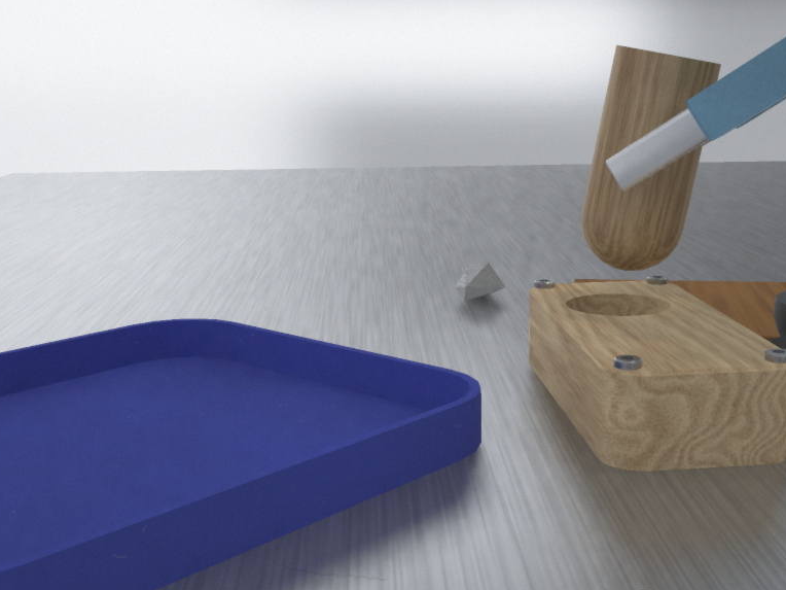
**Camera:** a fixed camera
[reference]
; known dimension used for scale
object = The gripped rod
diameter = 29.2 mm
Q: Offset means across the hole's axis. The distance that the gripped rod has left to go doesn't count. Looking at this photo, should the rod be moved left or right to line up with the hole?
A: It should be moved left.

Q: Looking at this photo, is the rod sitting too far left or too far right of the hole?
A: It's sitting too far right.

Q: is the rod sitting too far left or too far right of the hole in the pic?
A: too far right

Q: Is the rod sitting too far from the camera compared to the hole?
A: Yes

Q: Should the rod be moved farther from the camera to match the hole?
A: No

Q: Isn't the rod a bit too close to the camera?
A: No

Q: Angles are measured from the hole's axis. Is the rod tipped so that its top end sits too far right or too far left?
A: right

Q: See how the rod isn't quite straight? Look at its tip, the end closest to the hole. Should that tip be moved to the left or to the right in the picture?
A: Right

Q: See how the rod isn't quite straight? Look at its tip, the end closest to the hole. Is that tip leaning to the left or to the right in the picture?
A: Left
